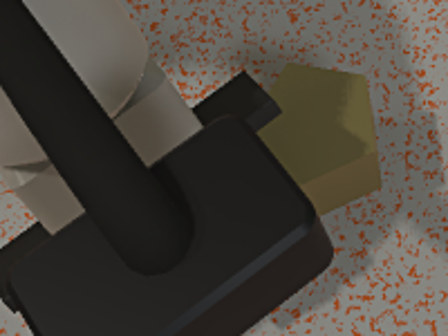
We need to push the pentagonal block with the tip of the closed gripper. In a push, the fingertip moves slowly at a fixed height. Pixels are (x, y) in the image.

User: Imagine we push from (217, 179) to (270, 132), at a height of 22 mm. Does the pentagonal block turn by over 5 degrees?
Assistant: Yes.
